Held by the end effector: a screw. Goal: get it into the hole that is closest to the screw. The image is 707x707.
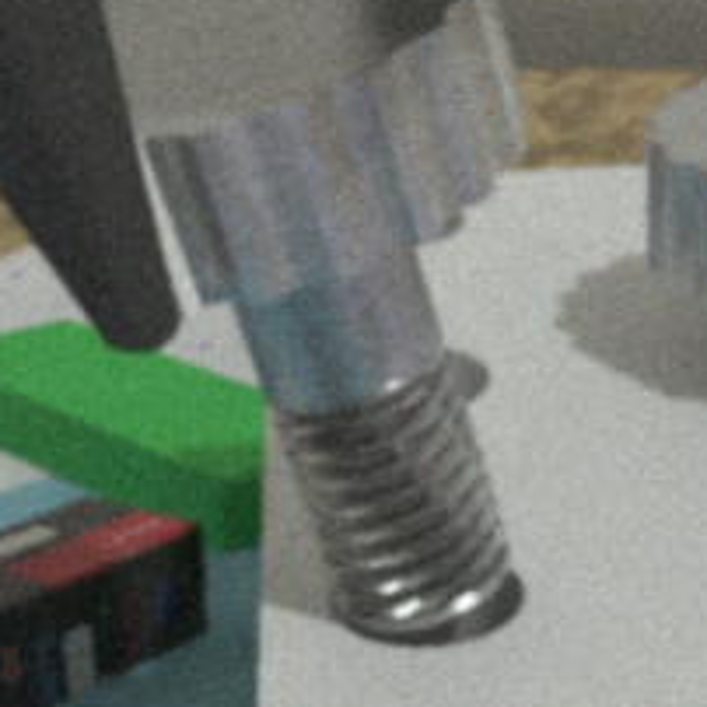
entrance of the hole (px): (426, 595)
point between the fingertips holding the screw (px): (303, 182)
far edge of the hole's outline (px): (424, 547)
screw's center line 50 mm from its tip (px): (287, 168)
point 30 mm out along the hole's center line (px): (415, 342)
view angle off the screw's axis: 58°
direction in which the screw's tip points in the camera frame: [0.26, 0.84, 0.47]
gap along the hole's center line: 0.0024 m
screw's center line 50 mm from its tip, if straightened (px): (407, 138)

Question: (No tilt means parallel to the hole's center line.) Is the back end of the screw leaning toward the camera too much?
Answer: Yes

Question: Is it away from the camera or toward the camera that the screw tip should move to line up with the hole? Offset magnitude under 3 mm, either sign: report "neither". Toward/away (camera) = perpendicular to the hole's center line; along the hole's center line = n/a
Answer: neither

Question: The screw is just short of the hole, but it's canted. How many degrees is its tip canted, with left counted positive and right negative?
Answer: -14°

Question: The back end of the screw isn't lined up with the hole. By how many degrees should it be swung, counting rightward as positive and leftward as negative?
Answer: +14°
